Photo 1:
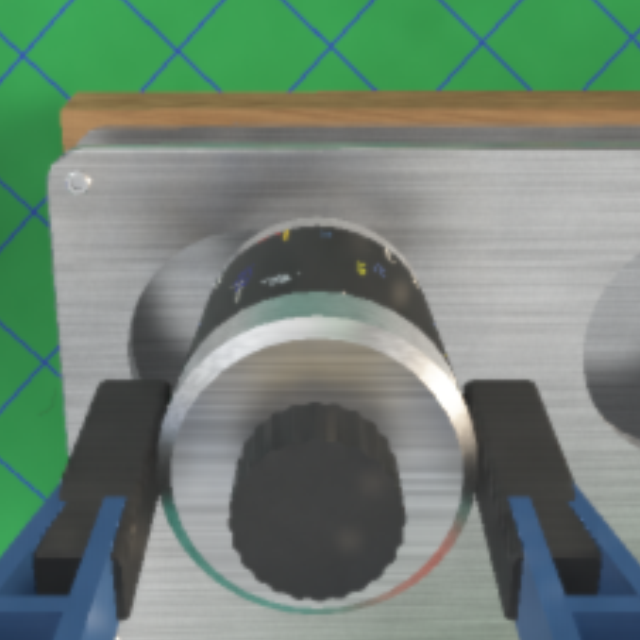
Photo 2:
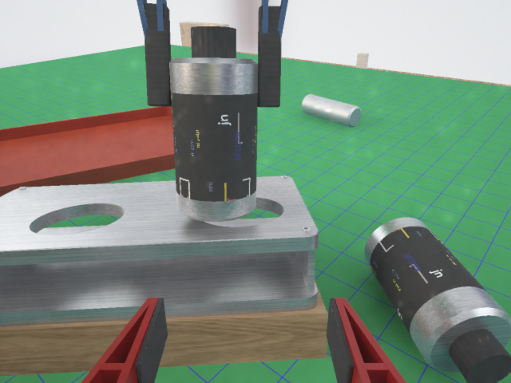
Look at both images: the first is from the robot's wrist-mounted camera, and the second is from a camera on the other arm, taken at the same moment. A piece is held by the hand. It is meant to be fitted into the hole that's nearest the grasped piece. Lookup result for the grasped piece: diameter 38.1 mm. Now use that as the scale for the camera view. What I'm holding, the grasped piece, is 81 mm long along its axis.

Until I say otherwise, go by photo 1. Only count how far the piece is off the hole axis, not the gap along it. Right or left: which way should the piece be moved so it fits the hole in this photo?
left
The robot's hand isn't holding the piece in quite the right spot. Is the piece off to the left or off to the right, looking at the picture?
It's off to the right.
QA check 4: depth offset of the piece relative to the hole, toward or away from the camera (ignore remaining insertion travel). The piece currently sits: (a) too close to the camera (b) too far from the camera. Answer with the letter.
a
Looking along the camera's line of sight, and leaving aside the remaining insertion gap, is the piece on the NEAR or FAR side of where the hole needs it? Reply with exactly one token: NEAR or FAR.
NEAR
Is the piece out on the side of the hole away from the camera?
No
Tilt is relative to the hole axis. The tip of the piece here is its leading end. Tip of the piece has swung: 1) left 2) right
2
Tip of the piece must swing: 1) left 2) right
1
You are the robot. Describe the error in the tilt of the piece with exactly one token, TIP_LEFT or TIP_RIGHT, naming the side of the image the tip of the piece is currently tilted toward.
TIP_RIGHT
